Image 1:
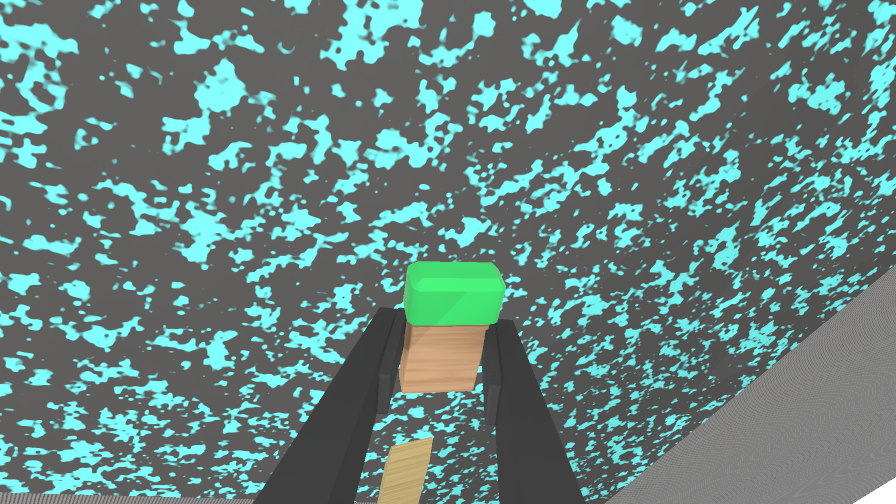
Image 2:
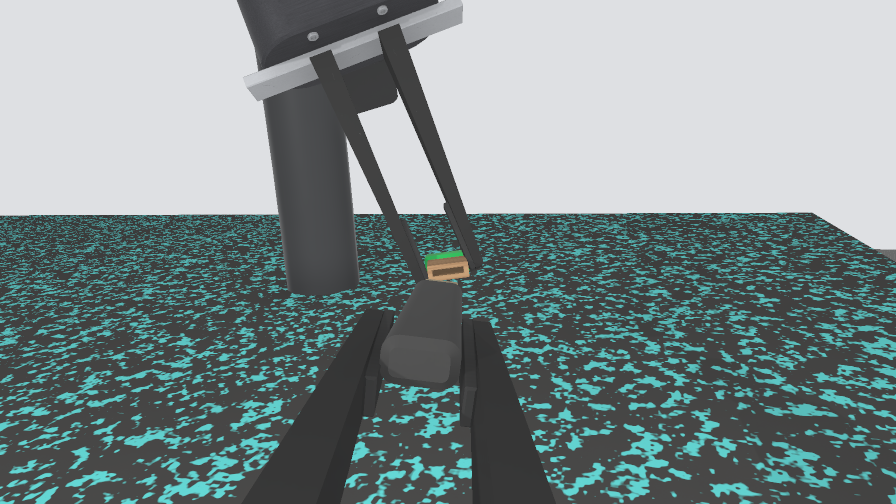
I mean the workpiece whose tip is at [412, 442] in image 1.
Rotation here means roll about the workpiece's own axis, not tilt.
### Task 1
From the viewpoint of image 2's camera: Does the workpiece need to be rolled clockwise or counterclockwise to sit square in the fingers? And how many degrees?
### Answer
0°
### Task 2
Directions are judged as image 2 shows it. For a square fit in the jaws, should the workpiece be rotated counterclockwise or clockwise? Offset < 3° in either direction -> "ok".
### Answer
ok
